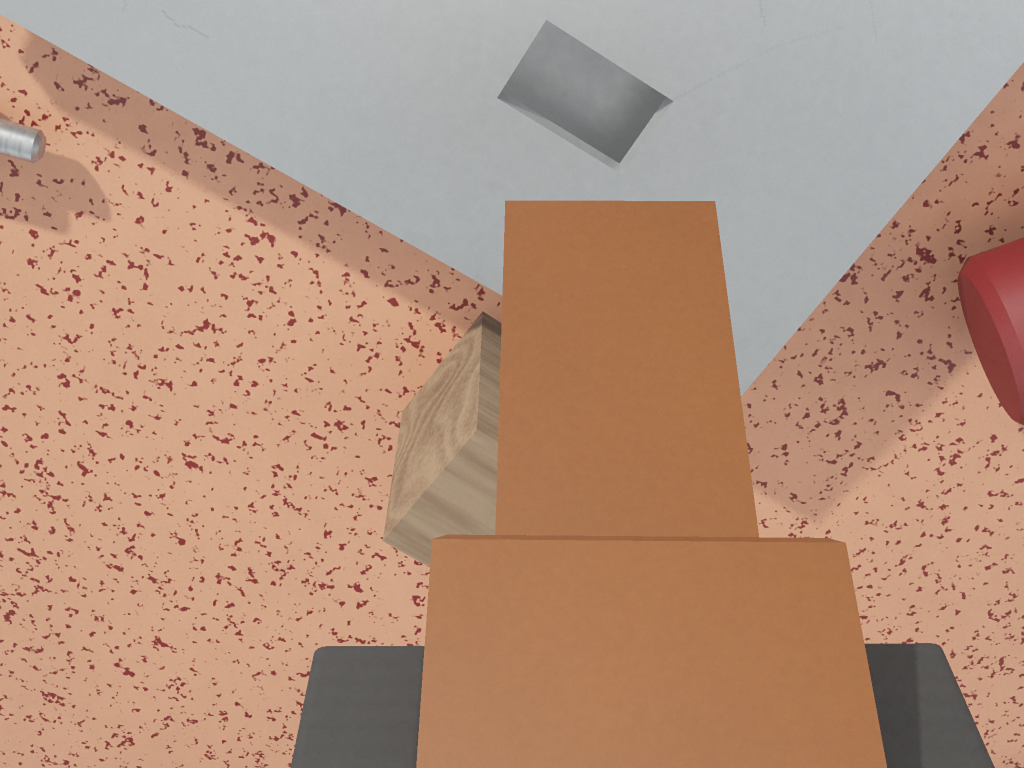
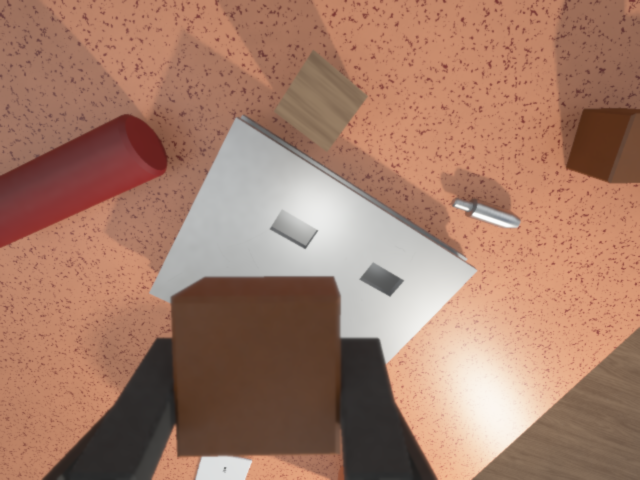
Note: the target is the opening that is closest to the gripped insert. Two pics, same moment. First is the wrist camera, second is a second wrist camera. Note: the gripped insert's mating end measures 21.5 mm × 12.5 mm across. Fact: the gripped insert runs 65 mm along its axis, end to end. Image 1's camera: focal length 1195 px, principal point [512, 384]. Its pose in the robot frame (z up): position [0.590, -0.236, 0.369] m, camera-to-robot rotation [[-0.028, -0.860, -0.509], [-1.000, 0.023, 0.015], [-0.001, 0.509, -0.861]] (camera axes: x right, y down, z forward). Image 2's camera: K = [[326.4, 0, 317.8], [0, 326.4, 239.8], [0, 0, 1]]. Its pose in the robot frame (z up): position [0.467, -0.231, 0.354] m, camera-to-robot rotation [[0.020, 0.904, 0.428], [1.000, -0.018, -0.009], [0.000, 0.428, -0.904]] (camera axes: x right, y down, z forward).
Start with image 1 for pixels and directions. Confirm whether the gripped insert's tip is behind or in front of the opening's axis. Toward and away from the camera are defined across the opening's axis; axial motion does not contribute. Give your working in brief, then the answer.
Image 1: tip at [606, 244], opening at [585, 99]
Image 2: tip at [285, 292], opening at [294, 229]
Let g be the gap along the axis, d the offset away from image 1's camera, and s the offset to the right in image 1
s ≈ -0.3 mm
In image 1 it looks 15.2 mm out along the axis: 0.3 g + 0.95 d = 15.2
In image 2 it looks 23.8 mm out along the axis: 0.4 g - 0.85 d + 0.33 s = 23.8
Solving: g = 56.1 mm, d = -1.7 mm
=> in front
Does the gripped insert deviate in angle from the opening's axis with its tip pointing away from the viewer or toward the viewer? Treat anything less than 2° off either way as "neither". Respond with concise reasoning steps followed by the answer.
If it were straight, the gripped insert would be seen about 24° from end-on
It's seen about 45° from end-on
Its rear end leans 45 - 24 = 21° away from the viewer, so its tip points toward the viewer
=> toward
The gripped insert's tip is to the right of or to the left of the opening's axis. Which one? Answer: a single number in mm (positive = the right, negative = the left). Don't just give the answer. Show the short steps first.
Tip at [606, 244], opening at [585, 99]
Gap along the axis ≈ 55.6 mm
Pushed straight in, it lands at [581, 89]
Its miss has a component of 2.3 px to the left
Scale that way ≈ 6.84 px/mm
Offset = 2.3 / 6.84 = 0.3 mm
=> -0.3
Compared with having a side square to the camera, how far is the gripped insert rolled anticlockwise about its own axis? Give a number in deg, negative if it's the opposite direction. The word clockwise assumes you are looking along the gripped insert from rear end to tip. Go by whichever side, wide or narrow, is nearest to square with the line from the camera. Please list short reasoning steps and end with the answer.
Across its tip, its midline runs from [506, 244] to [708, 244]
Square to the camera, that would run from [506, 250] to [708, 238]
So it's rolled about 5° clockwise
=> -5
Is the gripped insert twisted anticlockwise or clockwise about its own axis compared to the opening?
anticlockwise
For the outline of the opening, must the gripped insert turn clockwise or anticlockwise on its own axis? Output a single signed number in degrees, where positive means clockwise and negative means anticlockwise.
32
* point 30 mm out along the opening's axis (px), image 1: [597, 172]
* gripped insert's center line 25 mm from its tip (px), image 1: [615, 433]
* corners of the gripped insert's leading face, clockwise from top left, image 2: [256, 276], [314, 275], [314, 308], [257, 309]
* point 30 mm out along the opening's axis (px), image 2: [289, 256]
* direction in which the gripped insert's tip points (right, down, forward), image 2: [-0.02, -0.08, 1.00]
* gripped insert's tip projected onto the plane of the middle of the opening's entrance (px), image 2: [295, 232]
